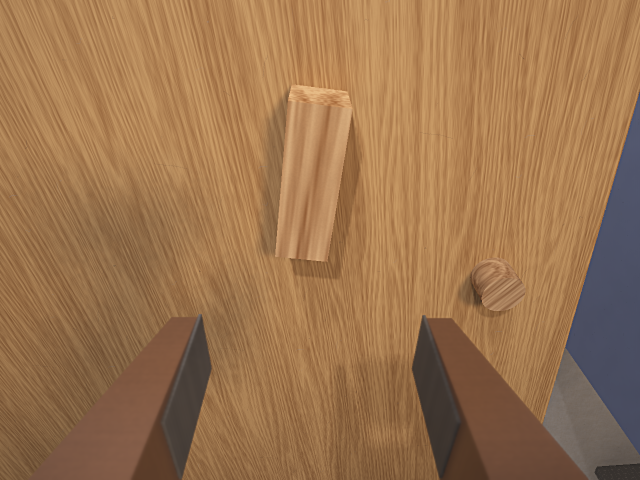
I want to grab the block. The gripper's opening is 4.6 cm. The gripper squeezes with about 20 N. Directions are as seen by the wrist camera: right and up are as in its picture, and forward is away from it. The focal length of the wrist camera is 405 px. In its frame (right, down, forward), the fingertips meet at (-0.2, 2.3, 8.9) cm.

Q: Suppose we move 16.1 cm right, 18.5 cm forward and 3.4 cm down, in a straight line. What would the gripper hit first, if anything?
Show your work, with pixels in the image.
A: Path of the gripper's tip: (312, 342) to (555, 323)
Height above the table: 16.8 cm to 3.1 cm
Nothing is in the way.
Answer: Nothing

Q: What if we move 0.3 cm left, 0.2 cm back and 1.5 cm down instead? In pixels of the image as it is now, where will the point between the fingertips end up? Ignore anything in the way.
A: (299, 414)

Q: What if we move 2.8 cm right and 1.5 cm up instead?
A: (440, 273)

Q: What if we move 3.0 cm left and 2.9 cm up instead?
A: (173, 212)

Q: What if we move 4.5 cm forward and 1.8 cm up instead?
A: (314, 253)

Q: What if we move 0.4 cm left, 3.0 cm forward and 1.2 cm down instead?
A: (300, 357)

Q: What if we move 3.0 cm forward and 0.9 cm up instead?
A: (314, 286)

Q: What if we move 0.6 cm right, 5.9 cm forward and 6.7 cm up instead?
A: (331, 118)
